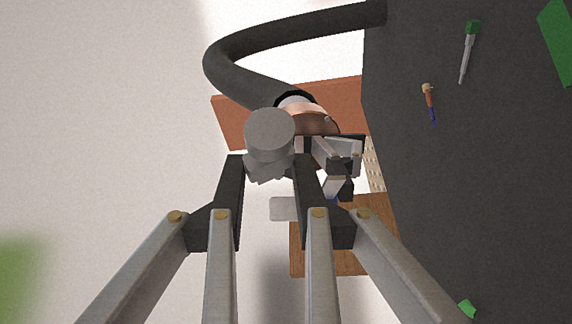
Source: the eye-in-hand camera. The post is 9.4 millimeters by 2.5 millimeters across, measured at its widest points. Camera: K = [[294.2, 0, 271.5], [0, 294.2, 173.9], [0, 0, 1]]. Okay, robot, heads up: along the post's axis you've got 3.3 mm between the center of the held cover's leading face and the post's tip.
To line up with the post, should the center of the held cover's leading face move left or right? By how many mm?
Right, 32.7 mm
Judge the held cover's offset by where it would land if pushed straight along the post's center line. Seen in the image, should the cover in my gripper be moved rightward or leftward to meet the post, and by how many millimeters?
Rightward, 32.7 mm
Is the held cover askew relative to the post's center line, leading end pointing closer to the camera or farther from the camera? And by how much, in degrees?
Farther, 2°
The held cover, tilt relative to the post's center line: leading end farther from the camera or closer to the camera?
Farther
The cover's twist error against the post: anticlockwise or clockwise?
The twist error is anticlockwise.
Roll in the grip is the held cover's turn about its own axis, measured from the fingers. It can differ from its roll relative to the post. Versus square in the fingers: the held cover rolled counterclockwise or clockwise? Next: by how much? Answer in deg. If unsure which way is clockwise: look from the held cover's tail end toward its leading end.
Counterclockwise, 24°
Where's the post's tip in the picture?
(336, 177)
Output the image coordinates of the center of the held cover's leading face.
(268, 173)
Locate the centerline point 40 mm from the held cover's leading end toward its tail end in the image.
(269, 137)
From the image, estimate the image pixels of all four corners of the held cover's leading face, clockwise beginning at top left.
(252, 173), (278, 161), (284, 174), (258, 185)
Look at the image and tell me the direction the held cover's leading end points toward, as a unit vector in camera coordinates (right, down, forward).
[-0.02, 0.33, 0.94]
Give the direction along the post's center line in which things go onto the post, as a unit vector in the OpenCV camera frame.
[0.00, 0.37, 0.93]
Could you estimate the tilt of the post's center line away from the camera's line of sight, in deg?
24°
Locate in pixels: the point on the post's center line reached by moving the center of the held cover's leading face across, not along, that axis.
(337, 175)
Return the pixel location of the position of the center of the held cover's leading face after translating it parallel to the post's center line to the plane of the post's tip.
(268, 176)
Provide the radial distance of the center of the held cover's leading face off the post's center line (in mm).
33.8 mm
